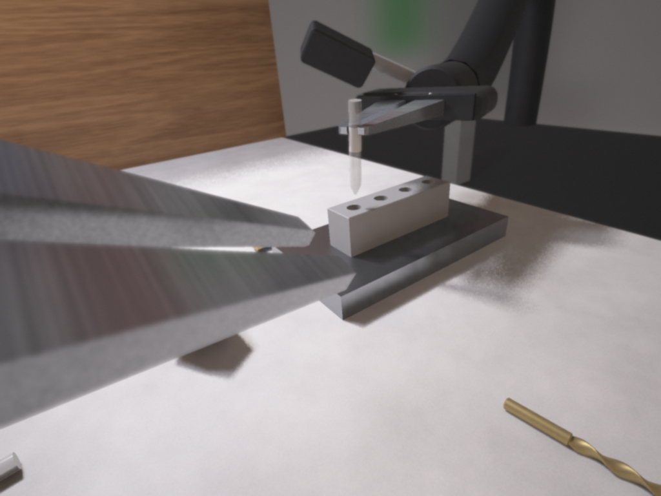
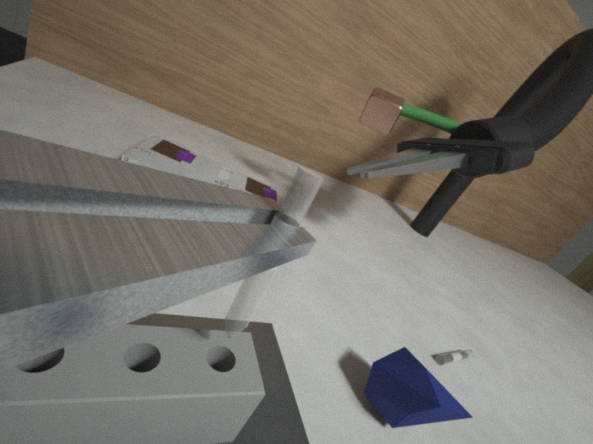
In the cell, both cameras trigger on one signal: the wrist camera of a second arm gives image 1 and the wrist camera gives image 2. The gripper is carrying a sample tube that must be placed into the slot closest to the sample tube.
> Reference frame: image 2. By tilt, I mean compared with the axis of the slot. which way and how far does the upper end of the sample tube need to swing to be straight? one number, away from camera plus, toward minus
-5.3°
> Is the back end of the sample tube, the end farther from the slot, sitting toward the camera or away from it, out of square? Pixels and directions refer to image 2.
Away from it
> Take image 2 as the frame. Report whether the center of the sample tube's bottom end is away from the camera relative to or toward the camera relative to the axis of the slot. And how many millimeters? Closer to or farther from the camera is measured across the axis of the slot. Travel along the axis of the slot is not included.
Away, 0.6 mm
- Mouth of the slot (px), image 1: (353, 207)
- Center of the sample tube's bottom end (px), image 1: (355, 194)
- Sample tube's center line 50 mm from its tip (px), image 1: (355, 130)
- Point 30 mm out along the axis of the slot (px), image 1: (352, 171)
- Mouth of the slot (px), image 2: (221, 358)
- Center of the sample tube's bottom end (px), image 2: (228, 336)
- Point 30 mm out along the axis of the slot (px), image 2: (251, 305)
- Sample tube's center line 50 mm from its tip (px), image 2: (284, 226)
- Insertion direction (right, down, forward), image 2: [-0.46, 0.81, 0.37]
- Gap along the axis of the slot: 11.4 mm
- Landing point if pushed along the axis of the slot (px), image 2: (218, 355)
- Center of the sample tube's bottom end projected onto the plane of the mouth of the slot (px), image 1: (356, 207)
